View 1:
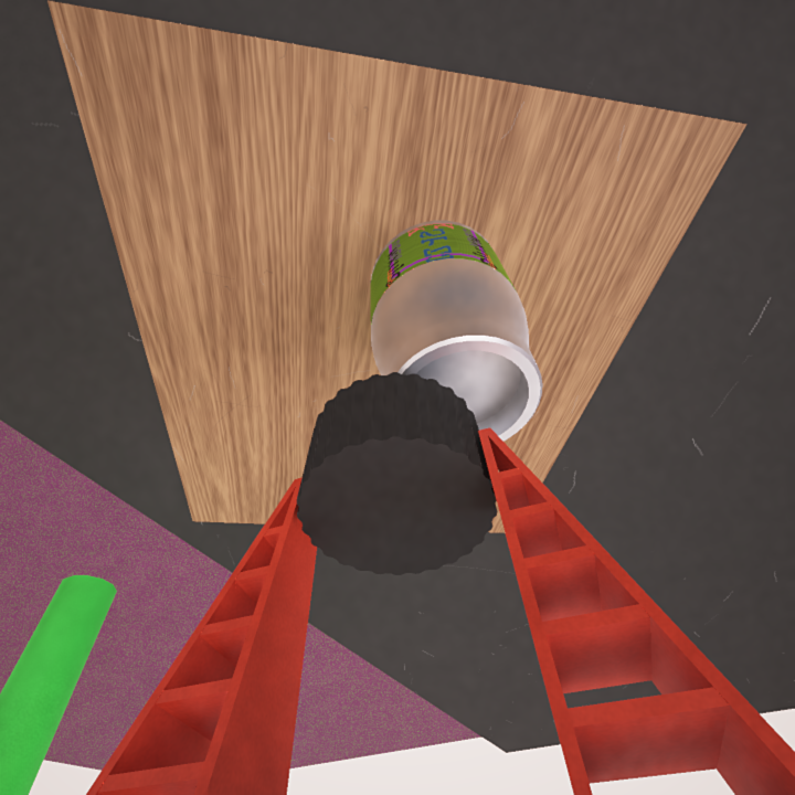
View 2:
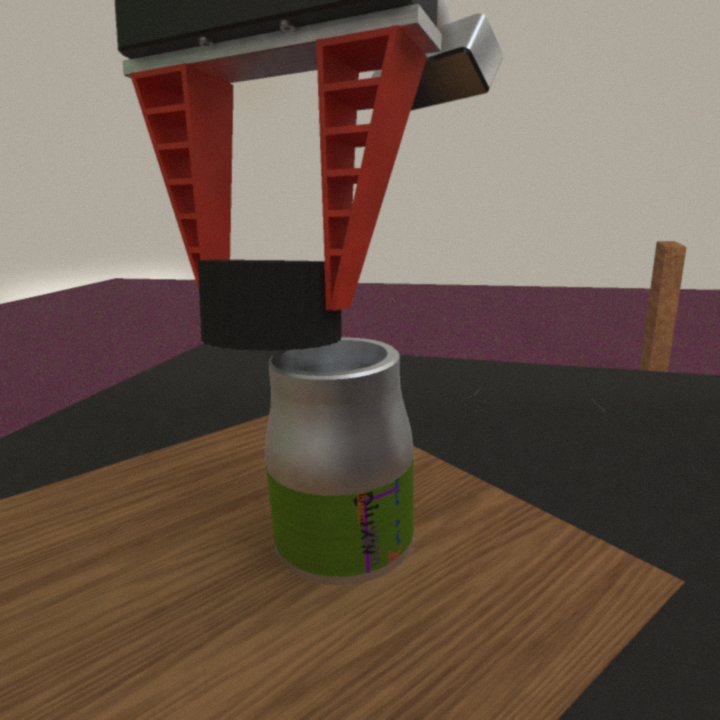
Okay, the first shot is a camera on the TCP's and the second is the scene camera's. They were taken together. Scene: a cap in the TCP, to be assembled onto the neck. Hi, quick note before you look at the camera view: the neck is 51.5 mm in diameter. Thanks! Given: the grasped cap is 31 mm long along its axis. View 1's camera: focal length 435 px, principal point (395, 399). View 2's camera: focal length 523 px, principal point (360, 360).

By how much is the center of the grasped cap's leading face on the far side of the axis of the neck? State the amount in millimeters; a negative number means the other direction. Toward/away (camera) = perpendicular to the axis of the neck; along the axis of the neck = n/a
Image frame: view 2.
10.2
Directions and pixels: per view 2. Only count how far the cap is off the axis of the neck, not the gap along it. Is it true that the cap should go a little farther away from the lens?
No
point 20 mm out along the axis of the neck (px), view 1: (476, 448)
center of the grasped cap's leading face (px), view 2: (272, 338)
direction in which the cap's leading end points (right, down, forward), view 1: [-0.01, -0.56, 0.83]
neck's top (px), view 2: (334, 354)
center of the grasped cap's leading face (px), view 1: (396, 443)
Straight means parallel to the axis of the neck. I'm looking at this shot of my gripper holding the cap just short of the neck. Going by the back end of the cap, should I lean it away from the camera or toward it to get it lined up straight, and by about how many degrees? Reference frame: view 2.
Toward the camera, 6.2°
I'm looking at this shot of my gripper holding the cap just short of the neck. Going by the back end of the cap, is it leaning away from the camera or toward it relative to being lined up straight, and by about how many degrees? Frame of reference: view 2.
Away from the camera, 6.2°
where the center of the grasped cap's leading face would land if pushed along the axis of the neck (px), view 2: (274, 351)
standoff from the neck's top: 5.6 mm
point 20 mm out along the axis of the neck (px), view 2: (331, 304)
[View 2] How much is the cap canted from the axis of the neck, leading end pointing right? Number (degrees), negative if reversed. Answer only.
-4.0
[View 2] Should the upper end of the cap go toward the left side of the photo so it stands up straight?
Yes
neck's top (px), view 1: (464, 403)
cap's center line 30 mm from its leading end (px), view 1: (397, 512)
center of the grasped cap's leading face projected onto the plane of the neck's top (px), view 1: (395, 431)
